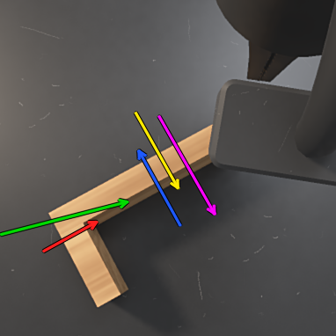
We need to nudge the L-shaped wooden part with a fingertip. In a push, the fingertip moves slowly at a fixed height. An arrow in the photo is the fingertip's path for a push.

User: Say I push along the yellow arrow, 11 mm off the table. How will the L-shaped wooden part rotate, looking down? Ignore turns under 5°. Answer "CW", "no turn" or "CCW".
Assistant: CW
